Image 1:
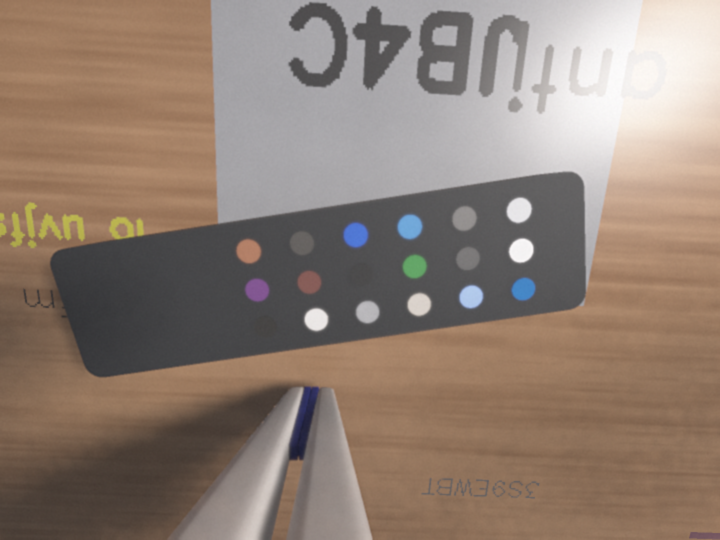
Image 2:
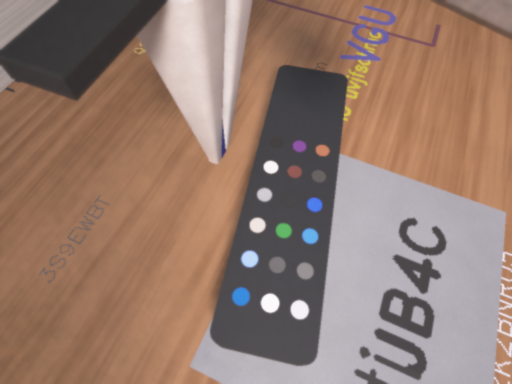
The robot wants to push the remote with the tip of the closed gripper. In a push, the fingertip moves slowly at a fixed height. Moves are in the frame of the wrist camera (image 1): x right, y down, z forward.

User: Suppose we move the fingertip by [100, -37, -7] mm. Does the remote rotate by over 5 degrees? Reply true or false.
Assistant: false

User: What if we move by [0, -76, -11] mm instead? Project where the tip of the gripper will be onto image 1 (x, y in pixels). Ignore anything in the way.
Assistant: [307, 165]
